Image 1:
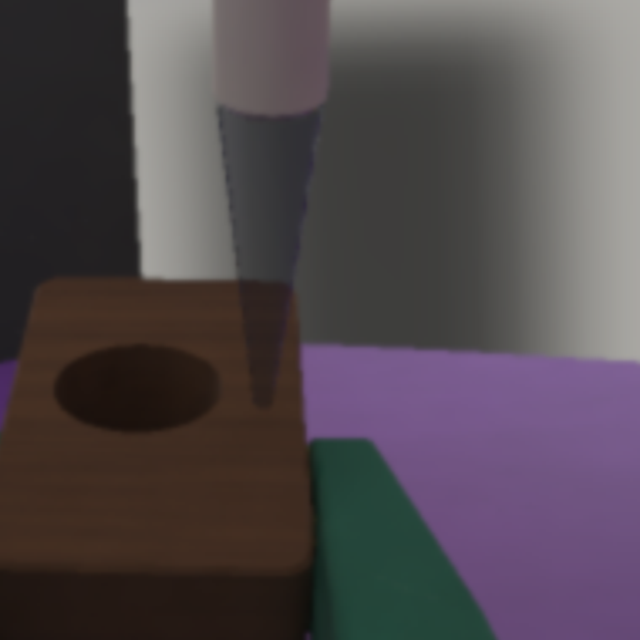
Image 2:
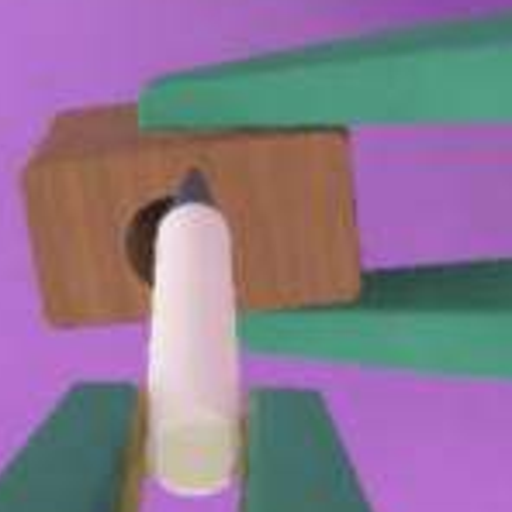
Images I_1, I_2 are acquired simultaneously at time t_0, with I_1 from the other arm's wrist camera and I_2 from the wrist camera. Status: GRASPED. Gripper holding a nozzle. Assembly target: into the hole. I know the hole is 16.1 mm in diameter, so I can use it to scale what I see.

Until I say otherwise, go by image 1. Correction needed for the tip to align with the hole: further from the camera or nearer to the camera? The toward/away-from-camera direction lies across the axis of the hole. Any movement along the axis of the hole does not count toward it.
further

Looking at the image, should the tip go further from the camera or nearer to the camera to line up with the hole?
further

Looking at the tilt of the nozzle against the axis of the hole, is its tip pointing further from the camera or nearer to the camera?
further

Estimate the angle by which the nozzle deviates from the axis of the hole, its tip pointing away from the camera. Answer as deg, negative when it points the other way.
4

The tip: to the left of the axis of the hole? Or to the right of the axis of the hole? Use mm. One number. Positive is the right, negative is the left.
11.6

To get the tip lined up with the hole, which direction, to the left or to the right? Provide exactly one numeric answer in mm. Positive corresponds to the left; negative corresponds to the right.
11.6

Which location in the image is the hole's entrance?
(138, 386)

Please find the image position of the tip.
(262, 403)

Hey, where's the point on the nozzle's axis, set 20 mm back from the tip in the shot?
(267, 211)

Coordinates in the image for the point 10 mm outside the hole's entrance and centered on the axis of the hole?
(136, 292)

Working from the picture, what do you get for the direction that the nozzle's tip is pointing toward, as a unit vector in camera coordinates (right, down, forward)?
[0.01, 0.79, 0.62]

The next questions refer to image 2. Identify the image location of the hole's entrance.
(177, 245)

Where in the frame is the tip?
(194, 171)

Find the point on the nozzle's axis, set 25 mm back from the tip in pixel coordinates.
(193, 223)

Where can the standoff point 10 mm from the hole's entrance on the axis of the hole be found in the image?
(172, 267)

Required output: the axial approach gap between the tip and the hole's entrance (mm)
1.0

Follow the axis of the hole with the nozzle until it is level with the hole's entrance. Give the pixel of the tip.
(194, 169)

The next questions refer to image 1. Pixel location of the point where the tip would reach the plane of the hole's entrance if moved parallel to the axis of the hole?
(262, 412)
